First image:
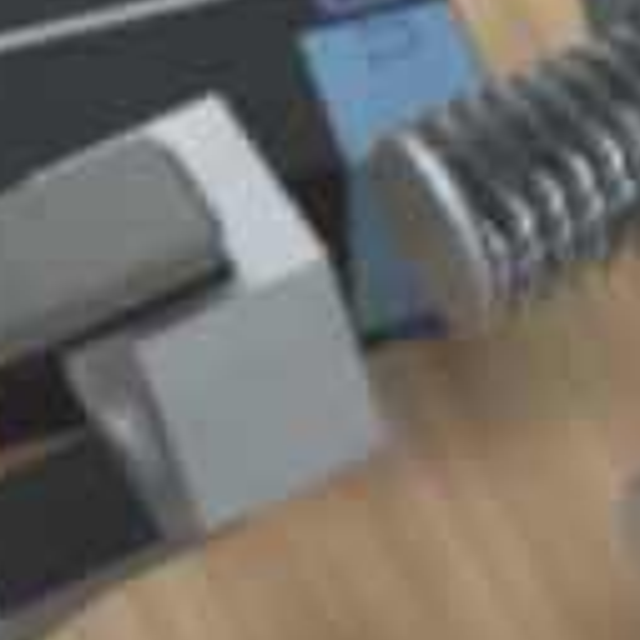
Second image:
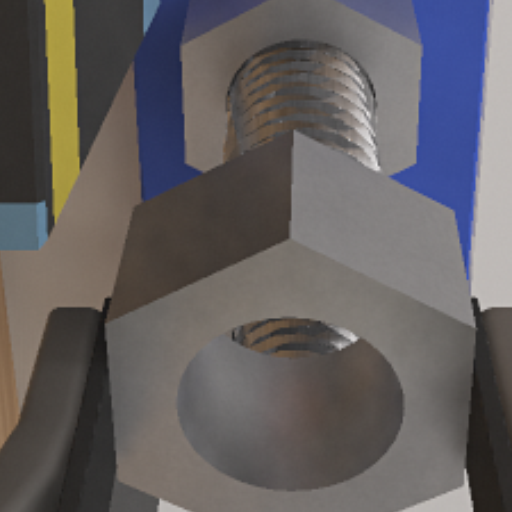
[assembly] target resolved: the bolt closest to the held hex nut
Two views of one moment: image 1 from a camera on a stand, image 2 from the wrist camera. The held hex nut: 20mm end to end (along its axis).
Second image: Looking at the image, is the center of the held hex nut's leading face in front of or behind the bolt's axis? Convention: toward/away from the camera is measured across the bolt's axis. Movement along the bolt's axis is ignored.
in front

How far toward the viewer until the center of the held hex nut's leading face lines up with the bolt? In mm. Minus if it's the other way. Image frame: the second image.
-3.0

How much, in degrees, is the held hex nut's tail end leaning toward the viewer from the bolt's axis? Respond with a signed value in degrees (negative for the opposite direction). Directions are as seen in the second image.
0.1
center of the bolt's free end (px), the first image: (426, 235)
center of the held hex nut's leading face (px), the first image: (282, 282)
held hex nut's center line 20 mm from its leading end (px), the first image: (106, 366)
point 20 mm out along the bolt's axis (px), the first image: (253, 315)
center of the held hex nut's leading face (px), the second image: (293, 281)
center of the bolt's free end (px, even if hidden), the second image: (303, 225)
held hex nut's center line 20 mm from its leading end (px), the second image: (290, 404)
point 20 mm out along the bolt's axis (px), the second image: (304, 327)
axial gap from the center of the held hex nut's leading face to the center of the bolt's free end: 15.2 mm
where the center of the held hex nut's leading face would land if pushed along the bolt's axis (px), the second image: (293, 207)
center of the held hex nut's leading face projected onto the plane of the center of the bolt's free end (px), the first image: (411, 222)
